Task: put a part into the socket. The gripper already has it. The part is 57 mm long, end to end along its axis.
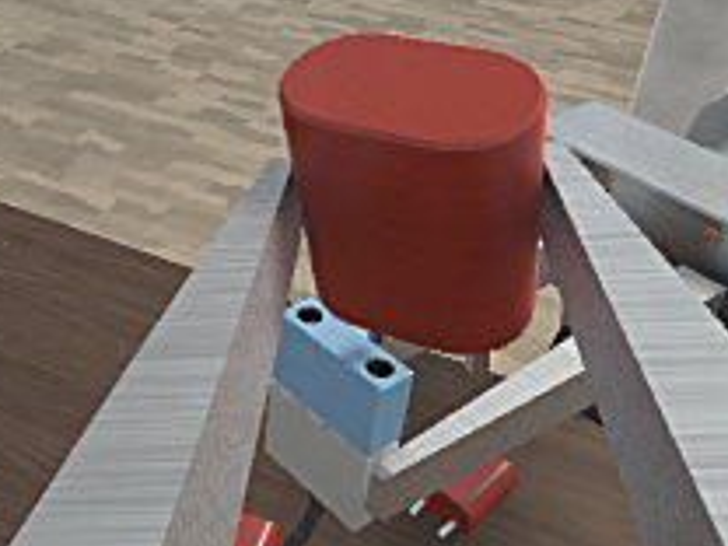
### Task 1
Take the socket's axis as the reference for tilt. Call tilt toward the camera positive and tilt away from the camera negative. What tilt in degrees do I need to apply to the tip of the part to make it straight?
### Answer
+13.4°

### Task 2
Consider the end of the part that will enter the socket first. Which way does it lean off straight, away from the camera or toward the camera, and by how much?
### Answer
Away from the camera, 13.4°

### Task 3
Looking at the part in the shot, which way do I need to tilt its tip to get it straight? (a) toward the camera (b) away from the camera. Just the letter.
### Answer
a

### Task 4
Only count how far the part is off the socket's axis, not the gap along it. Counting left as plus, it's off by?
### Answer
-15.4 mm

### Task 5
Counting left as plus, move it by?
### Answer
15.4 mm

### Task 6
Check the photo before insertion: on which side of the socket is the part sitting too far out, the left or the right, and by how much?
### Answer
The right, 15.4 mm

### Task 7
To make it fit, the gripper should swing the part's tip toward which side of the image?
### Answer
Left

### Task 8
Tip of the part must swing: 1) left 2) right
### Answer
1

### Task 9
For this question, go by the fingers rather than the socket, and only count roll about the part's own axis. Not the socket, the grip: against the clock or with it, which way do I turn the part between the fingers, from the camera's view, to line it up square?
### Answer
against

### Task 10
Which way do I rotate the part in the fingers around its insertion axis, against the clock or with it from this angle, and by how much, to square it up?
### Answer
Against the clock, 24.9°

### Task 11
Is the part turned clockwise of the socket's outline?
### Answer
No.

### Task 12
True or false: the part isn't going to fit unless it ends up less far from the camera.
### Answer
False

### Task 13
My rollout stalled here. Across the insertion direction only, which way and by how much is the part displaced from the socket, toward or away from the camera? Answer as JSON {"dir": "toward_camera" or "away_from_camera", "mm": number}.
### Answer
{"dir": "toward_camera", "mm": 3.4}

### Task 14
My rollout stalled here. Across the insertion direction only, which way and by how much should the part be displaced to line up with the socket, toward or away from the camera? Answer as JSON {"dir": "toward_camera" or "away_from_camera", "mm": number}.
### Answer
{"dir": "away_from_camera", "mm": 3.4}
